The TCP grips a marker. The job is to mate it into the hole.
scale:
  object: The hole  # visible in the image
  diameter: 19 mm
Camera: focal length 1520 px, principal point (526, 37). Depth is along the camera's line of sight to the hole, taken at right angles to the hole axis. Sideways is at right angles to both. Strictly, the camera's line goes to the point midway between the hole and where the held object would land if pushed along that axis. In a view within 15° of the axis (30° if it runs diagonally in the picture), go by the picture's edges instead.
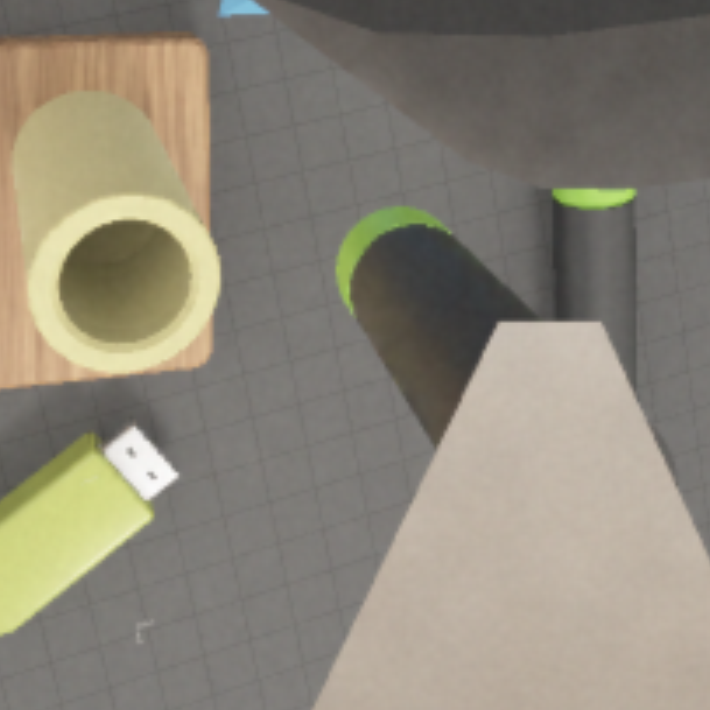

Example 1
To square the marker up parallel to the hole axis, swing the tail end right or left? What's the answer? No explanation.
Right
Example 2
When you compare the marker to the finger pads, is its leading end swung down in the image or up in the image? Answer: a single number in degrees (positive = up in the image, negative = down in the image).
-7.9
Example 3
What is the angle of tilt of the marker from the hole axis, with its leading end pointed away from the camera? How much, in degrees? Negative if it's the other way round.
6.2
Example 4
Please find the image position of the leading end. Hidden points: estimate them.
(396, 265)
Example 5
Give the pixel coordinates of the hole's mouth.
(126, 284)
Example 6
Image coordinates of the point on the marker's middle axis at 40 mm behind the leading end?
(458, 342)
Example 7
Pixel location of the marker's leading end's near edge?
(370, 219)
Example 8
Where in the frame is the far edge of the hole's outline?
(158, 335)
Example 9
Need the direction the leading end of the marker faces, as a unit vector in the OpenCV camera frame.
[-0.27, -0.09, 0.96]
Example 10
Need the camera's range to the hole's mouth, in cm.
23.2 cm
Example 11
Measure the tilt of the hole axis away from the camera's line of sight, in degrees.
19.6°
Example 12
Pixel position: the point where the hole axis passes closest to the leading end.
(134, 307)
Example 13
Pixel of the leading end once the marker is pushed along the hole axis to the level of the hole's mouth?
(378, 244)
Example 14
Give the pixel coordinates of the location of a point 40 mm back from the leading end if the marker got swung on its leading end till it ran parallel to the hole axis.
(482, 365)
